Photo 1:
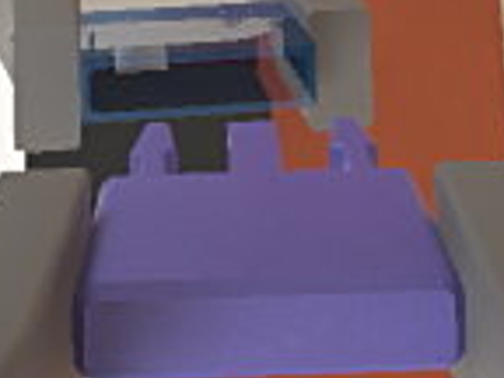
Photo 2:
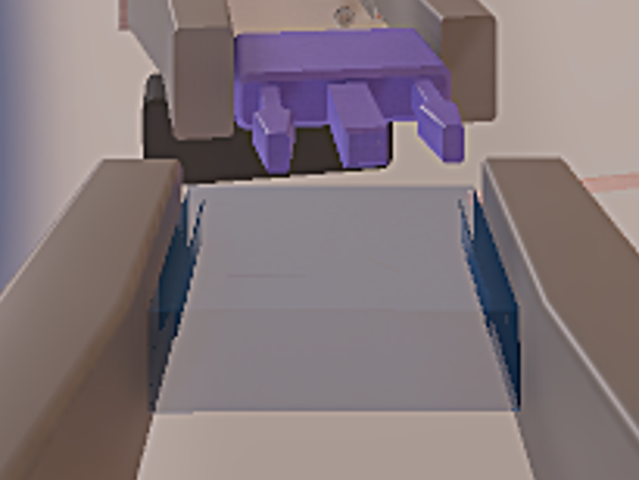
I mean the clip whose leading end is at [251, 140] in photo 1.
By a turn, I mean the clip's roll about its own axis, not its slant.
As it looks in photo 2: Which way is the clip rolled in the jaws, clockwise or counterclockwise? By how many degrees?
0 degrees
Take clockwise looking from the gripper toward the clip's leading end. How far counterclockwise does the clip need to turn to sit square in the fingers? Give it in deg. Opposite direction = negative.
0
